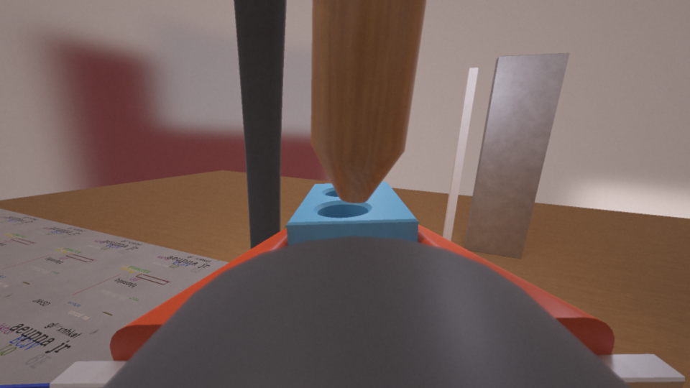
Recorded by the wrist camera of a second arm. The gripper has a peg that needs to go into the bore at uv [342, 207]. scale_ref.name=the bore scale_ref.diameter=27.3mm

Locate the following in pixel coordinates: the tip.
(353, 197)
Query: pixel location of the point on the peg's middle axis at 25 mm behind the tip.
(360, 114)
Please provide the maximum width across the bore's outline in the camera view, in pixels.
51
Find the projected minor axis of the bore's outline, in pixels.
15
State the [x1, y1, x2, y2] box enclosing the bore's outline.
[317, 201, 368, 216]
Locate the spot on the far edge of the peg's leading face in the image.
(353, 192)
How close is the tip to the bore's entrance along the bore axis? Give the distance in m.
0.0185 m
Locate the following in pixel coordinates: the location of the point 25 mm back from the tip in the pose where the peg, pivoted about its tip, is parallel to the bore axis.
(351, 114)
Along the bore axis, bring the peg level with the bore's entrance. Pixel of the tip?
(355, 251)
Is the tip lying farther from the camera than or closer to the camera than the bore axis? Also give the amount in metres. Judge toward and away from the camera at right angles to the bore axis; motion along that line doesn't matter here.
0.0489 m closer
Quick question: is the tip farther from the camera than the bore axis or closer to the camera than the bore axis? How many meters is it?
0.0489 m closer
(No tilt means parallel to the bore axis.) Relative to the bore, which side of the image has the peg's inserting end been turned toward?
Left
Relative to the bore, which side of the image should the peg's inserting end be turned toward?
Right
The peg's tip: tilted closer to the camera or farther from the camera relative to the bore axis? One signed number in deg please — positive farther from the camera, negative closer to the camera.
6
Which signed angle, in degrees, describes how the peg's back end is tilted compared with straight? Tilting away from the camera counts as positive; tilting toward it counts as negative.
-6°
